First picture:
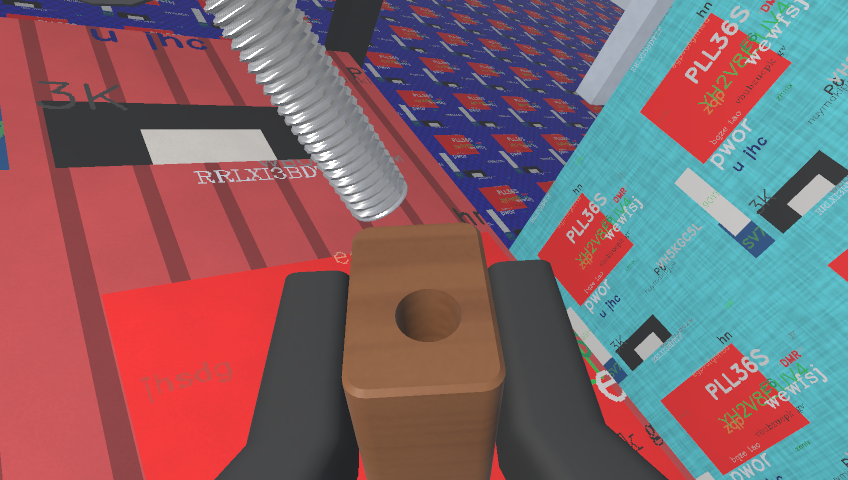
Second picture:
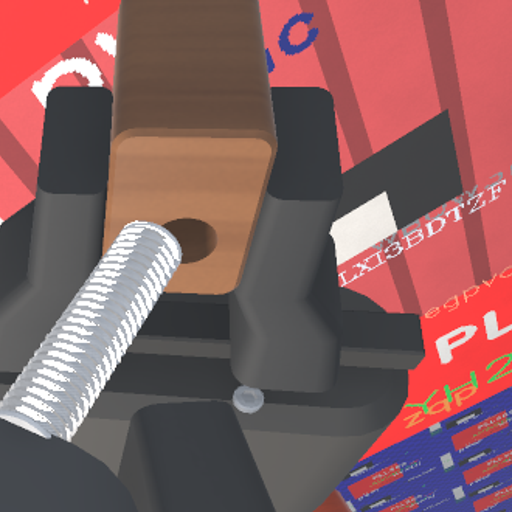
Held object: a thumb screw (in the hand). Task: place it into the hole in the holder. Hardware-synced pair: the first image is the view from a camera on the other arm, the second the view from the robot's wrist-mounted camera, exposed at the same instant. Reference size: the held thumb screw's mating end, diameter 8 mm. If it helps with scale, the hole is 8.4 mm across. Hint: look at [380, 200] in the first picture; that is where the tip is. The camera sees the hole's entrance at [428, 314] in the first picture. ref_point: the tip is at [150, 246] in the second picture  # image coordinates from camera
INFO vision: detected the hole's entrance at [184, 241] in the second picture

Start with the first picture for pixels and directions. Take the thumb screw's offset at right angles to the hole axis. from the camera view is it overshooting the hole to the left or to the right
to the left
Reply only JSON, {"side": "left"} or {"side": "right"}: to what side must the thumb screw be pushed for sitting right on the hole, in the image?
{"side": "right"}
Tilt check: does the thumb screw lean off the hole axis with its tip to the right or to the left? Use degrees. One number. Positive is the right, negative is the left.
23
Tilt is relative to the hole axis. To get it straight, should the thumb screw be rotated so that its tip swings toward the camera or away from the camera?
Away from the camera
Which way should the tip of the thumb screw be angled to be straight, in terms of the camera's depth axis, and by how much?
Away from the camera, 3°
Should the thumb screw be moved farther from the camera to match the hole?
No
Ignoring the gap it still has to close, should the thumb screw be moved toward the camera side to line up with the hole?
Yes
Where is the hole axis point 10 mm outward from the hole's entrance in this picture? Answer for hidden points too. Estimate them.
[426, 259]
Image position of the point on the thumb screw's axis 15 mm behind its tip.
[314, 101]
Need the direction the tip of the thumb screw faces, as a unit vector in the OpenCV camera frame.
[0.42, 0.67, 0.62]
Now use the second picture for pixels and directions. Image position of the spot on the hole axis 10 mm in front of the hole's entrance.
[185, 298]
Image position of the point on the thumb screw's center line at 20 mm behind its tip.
[72, 365]
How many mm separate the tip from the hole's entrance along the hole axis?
11 mm
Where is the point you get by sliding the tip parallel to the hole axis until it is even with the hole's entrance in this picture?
[151, 184]
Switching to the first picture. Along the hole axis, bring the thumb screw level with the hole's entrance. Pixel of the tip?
[387, 260]
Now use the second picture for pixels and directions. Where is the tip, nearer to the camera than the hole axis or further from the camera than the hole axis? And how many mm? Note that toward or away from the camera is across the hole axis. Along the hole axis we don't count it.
10 mm nearer
